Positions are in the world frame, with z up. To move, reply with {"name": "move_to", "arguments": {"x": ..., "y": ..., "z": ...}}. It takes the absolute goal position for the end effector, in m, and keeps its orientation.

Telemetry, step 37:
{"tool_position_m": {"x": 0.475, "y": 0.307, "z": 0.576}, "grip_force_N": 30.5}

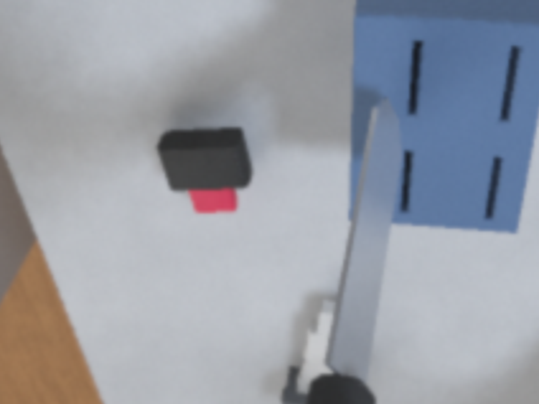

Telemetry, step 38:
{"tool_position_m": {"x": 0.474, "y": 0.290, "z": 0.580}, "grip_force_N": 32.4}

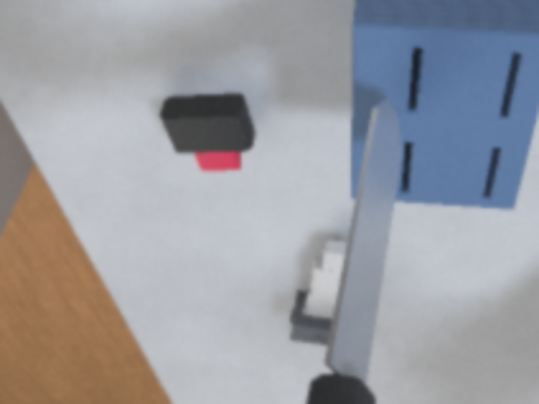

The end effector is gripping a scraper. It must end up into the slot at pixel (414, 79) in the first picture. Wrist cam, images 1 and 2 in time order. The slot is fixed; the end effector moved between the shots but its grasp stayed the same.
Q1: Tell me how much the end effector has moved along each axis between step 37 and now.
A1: {"x": -0.001, "y": -0.017, "z": 0.004}
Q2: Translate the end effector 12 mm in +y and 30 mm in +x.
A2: {"name": "move_to", "arguments": {"x": 0.504, "y": 0.302, "z": 0.580}}
